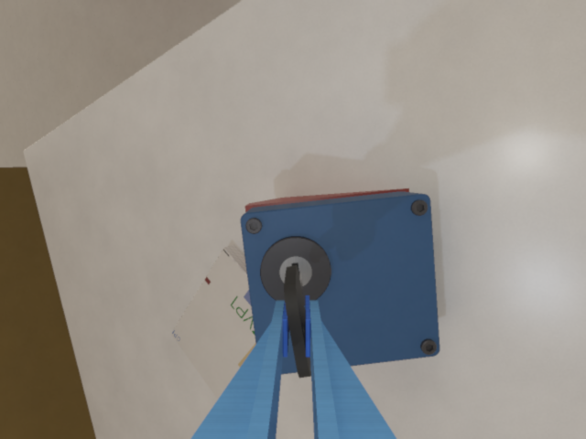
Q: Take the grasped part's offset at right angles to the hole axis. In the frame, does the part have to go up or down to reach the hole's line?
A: It has to go down in the frame.

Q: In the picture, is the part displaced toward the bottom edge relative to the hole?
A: No

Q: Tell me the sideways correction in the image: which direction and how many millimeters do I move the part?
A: Left, 0.9 mm

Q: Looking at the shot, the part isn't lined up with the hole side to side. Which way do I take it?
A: Left

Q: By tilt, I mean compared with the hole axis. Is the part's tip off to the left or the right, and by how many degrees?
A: The right, 2°

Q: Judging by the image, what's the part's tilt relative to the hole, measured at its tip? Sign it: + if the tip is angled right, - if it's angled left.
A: 2°

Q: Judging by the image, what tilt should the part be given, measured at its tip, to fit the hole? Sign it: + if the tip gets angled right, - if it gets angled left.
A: -2°

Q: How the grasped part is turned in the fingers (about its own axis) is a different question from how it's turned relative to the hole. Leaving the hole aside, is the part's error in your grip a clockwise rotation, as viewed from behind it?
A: No

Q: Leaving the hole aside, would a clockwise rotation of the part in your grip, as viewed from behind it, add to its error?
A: No

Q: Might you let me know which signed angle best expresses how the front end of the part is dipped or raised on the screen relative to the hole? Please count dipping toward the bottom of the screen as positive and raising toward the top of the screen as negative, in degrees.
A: -4°
